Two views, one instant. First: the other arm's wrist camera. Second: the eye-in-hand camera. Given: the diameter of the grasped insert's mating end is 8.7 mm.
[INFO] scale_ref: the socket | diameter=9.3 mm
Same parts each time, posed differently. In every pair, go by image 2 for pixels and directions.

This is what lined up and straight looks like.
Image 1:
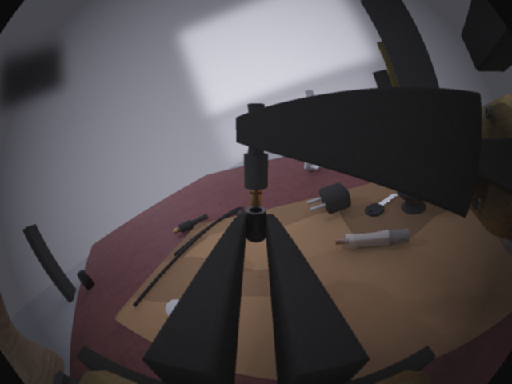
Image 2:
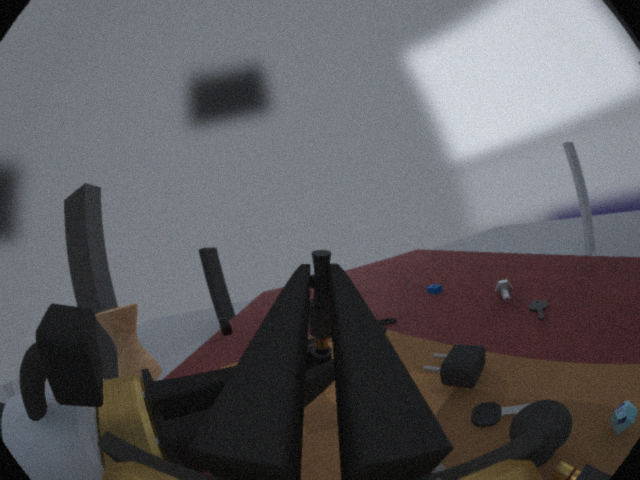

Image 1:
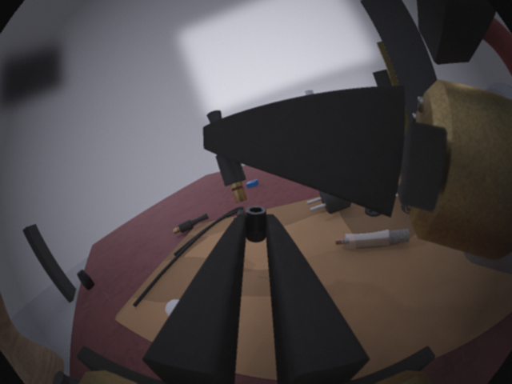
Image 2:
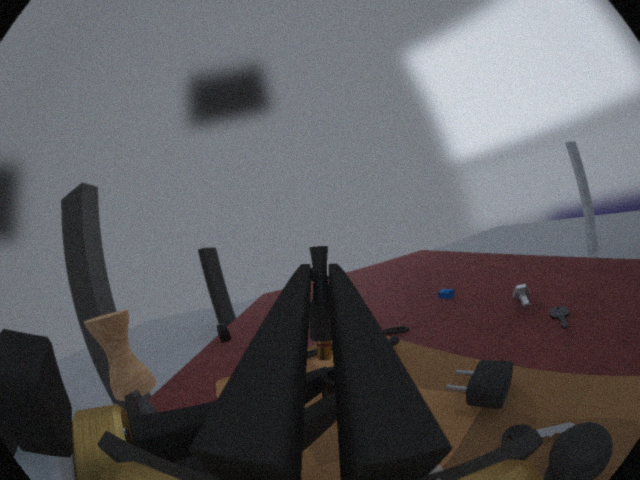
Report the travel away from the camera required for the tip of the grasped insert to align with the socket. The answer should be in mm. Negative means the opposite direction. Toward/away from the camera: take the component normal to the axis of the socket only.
-8.7
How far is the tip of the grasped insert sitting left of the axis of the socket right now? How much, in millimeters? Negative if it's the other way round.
6.2
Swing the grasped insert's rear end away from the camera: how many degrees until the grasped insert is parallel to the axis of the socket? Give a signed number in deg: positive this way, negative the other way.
-22
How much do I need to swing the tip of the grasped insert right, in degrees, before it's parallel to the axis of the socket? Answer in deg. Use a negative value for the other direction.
-4

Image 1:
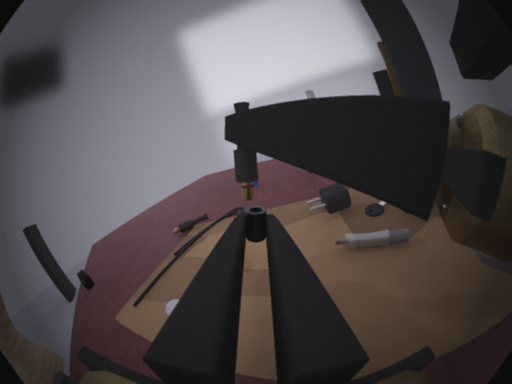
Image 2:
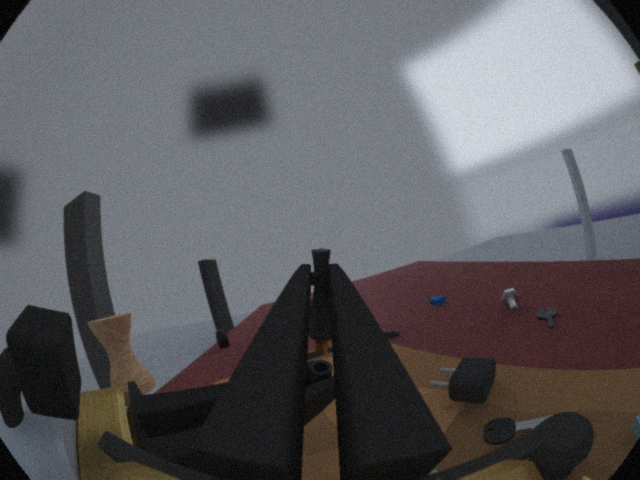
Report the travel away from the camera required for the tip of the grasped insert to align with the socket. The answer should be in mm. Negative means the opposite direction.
-8.0
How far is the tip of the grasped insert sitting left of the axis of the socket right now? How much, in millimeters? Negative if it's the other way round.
-0.4
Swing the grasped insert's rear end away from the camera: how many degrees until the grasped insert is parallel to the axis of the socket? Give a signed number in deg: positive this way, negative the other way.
-6
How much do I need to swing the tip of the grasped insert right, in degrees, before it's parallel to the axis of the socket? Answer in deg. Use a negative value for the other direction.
0
